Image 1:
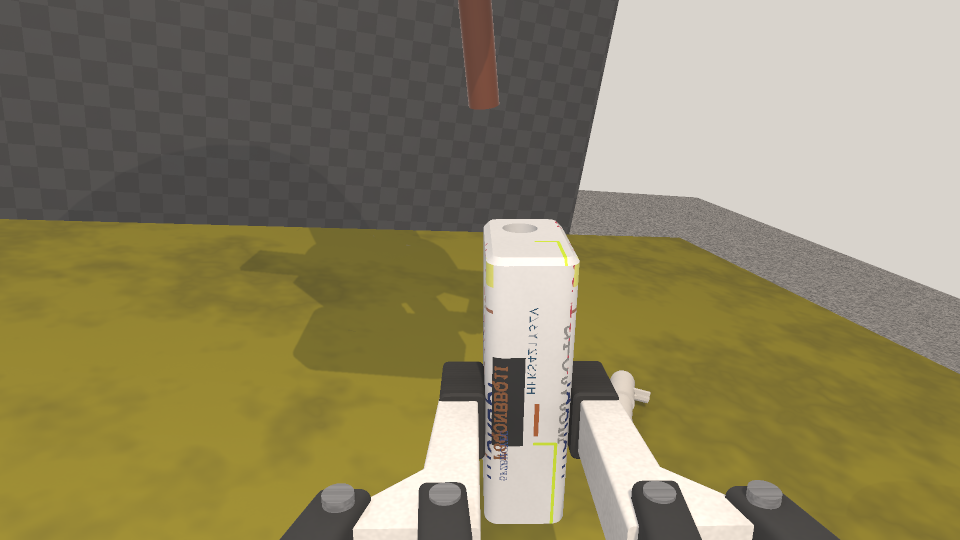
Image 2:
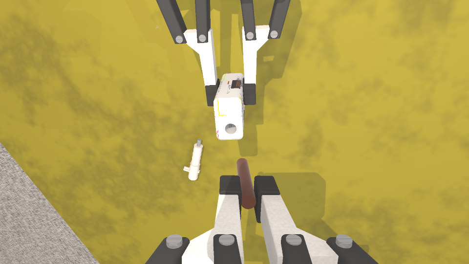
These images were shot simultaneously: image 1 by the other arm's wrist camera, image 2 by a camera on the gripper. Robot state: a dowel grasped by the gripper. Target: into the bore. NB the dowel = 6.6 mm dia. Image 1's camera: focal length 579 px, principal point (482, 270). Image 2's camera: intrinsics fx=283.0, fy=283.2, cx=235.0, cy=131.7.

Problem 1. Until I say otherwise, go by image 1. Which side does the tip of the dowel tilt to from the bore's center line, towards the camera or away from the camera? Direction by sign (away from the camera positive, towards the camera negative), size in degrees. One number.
+10

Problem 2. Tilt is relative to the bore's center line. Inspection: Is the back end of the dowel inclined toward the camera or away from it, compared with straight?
The back end is inclined 10° toward the camera.

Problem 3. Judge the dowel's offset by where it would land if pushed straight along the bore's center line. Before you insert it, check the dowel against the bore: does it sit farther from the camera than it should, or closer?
Farther

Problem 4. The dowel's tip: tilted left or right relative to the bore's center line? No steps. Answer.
right
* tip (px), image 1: (484, 105)
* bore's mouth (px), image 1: (519, 228)
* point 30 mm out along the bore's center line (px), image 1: (524, 80)
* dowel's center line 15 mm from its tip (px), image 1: (477, 31)
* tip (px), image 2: (242, 163)
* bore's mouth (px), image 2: (230, 128)
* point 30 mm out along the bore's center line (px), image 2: (227, 152)
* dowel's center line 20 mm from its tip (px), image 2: (244, 178)
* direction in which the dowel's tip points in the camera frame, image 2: [-0.04, -0.27, 0.96]
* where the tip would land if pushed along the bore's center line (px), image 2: (243, 143)
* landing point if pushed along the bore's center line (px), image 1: (483, 215)

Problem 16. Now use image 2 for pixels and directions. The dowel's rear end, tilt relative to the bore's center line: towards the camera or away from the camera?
towards

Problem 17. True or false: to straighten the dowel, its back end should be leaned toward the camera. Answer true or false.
false
